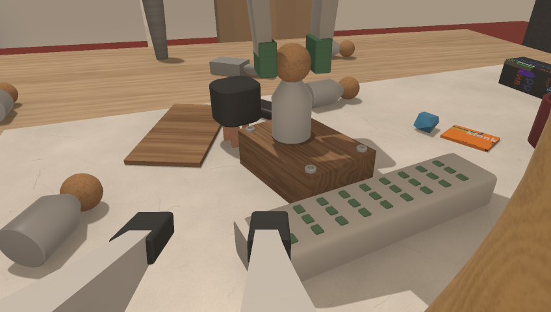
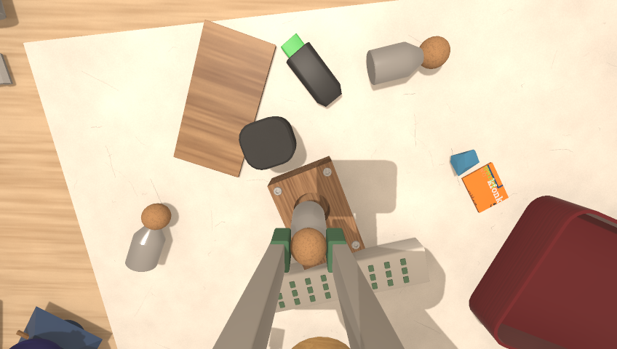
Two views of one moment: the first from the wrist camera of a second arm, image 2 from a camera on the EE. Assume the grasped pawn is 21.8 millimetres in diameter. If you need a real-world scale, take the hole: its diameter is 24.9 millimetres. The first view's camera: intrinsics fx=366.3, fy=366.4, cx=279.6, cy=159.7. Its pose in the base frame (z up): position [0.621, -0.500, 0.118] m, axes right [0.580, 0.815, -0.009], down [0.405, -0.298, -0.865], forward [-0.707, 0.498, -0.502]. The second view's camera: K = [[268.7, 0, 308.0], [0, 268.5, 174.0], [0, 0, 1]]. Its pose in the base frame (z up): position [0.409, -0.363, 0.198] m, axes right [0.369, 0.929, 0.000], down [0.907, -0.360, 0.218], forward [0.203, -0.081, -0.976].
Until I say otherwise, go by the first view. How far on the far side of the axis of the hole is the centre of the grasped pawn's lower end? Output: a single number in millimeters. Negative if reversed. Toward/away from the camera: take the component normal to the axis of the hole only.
-3.8
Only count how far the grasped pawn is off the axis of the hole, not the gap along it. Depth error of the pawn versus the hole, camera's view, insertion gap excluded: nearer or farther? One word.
nearer
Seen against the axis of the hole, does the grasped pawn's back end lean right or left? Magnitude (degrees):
0°
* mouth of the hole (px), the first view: (293, 135)
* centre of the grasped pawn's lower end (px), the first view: (291, 135)
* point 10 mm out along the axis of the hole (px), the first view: (293, 119)
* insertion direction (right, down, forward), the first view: [0.01, 0.86, 0.50]
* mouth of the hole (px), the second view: (311, 210)
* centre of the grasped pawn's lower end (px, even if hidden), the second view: (308, 215)
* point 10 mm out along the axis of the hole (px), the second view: (312, 215)
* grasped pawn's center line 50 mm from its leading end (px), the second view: (308, 255)
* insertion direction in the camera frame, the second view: [0.00, -0.22, 0.98]
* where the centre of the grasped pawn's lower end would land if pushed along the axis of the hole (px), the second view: (308, 214)
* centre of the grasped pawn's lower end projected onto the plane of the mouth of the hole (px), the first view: (291, 138)
